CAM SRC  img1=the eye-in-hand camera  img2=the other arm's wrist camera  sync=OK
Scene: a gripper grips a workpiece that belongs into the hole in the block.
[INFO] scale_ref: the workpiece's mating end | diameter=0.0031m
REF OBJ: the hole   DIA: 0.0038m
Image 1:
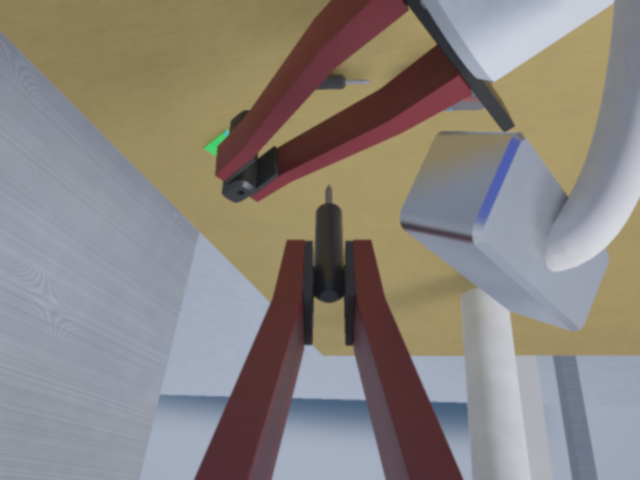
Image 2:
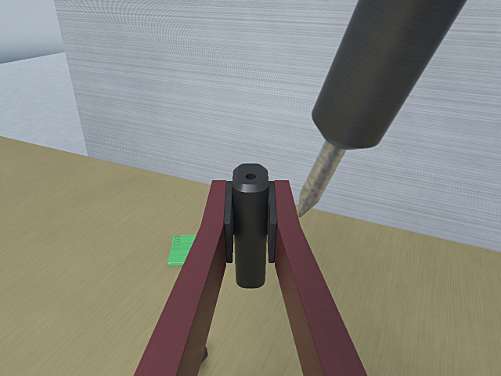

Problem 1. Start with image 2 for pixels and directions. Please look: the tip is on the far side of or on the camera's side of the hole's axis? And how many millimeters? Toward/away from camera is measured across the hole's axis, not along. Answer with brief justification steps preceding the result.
Image 2: tip at (299, 216), hole at (250, 176)
Image 1: tip at (329, 184), hole at (240, 192)
Let g be the gap along the axis, d the offset away from image 2's camera, and s the offset to the right in image 2
s ≈ 11.0 mm
In image 2 it looks -6.4 mm out along the axis: 0.82 g + 0.57 d - 0.03 s = -6.4
In image 1 it looks 32.6 mm across the axis (right is positive): -0.65 d - 0.76 s = 32.6
Solving: g = 36.4 mm, d = -63.0 mm
So: camera's side, 63.0 mm
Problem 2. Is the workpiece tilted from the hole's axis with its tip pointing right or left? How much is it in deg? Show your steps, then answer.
Tip at (299, 216)
30 mm back along its center line: (391, 36)
If it were straight, that would be at (319, 14)
The difference has a component of 65.9 px right
At about 9.26 px/mm, that's 65.9 / 9.26 = 7.1 mm
Its back end leans asin(7.1 / 30) = 14° that way, so its tip points left
So: left, 14°
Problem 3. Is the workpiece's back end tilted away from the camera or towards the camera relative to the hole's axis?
towards
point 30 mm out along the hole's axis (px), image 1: (235, 242)
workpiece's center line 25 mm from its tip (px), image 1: (329, 225)
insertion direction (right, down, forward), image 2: [0.00, 0.81, 0.59]
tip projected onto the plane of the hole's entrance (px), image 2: (286, 342)
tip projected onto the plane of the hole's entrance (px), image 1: (326, 118)
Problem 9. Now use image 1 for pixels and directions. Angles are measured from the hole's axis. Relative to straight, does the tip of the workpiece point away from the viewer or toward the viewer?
away
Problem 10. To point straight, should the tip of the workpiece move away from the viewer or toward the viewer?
toward
